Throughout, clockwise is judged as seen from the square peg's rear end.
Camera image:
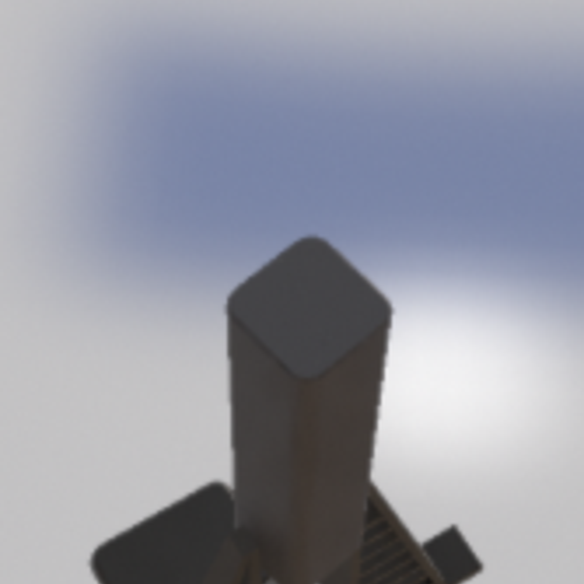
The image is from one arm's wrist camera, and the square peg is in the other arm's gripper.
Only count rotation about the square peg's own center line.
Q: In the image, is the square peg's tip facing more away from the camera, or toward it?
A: toward
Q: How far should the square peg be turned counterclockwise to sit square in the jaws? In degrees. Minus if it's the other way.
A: 11
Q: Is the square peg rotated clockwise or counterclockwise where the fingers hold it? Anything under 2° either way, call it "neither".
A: clockwise
